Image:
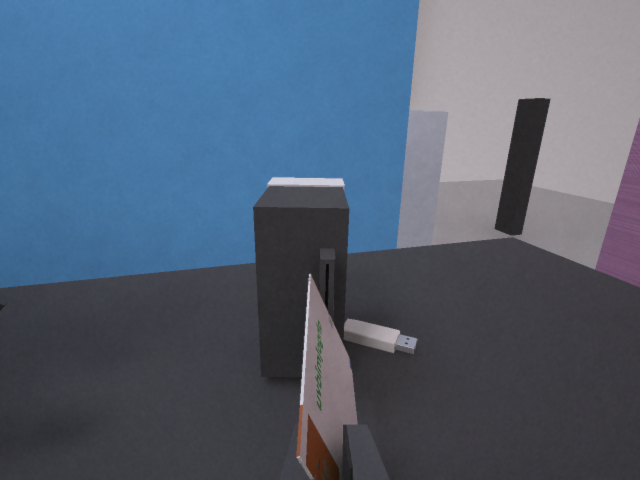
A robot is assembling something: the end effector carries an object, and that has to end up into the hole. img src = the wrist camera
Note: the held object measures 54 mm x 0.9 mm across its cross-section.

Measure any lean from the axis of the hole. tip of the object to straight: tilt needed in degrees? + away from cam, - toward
+4.2°

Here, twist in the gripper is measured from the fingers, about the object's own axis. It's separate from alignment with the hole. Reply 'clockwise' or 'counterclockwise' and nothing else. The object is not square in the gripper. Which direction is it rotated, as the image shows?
counterclockwise

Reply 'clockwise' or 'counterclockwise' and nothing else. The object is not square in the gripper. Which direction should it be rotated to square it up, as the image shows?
clockwise

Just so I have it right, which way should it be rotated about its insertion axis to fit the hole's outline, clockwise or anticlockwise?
Clockwise

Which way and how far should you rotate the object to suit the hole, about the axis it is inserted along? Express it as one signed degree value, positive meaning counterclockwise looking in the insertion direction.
-22.4°

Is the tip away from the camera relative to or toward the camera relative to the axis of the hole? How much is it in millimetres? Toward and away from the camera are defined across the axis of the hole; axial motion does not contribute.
away, 1 mm

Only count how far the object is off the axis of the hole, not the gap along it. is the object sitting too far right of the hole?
yes

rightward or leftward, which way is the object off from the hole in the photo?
rightward

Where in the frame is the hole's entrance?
[326, 316]

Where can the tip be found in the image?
[331, 320]

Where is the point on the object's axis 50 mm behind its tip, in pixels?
[334, 406]

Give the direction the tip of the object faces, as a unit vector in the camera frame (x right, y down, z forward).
[0.01, -0.40, 0.92]

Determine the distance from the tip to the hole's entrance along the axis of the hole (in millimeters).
2 mm

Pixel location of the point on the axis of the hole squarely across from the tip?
[326, 318]

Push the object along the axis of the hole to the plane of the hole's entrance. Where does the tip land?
[331, 317]

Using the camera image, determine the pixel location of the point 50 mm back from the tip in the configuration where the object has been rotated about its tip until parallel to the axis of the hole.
[335, 398]
